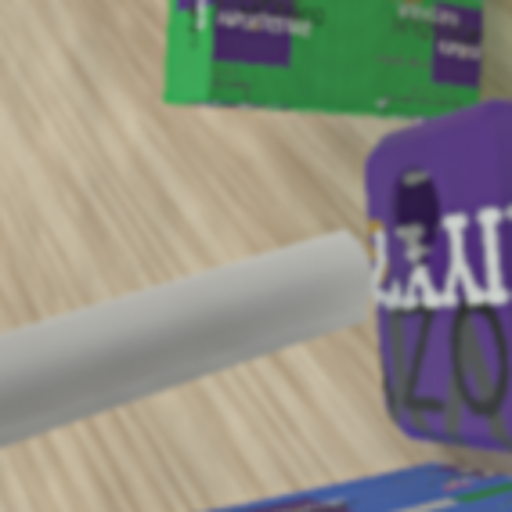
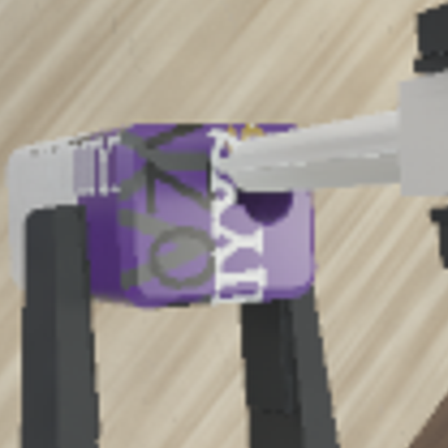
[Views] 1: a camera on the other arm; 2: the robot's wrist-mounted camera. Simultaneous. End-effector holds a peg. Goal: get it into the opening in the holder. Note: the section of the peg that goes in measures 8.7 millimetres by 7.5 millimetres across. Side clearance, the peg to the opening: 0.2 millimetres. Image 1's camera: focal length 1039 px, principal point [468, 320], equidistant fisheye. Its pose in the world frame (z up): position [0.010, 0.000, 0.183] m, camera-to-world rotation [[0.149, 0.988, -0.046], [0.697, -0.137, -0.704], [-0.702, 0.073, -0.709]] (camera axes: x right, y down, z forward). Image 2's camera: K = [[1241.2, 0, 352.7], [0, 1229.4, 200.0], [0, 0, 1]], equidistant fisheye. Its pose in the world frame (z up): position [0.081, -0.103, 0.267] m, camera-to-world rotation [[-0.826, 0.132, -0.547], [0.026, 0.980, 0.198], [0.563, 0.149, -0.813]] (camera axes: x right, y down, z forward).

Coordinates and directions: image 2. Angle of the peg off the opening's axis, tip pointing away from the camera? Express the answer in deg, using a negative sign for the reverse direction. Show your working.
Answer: If it were straight, the peg would be seen about 29° from end-on
It's seen about 18° from end-on
Its rear end leans 29 - 18 = 11° towards the camera, so its tip points away from the camera
Answer: 11

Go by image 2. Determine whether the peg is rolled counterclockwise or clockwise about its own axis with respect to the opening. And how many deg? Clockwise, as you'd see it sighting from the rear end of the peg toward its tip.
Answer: clockwise, 2 degrees

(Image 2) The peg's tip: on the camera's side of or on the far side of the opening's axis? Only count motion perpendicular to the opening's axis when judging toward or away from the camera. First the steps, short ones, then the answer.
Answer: Image 2: tip at [253, 165], opening at [267, 195]
Image 1: tip at [351, 269], opening at [413, 212]
Let g be the gap along the axis, d the offset away from image 2's camera, and s the offset downward in image 2
s ≈ -4.3 mm
In image 2 it looks -1.6 mm out along the axis: 0.49 g + 0.87 d + 0.02 s = -1.6
In image 1 it looks 6.1 mm out along the axis: 0.84 g + 0.07 d - 0.53 s = 6.1
Solving: g = 4.9 mm, d = -4.5 mm
Answer: camera's side
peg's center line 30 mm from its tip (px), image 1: [49, 366]
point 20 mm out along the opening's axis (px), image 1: [213, 222]
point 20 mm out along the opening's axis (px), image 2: [344, 191]
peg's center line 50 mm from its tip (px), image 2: [407, 146]
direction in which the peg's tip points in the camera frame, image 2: [-0.38, 0.01, 0.93]
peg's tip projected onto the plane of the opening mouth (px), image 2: [237, 167]
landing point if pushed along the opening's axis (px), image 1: [395, 265]

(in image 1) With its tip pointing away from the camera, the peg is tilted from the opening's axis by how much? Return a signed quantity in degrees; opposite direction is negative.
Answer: 1
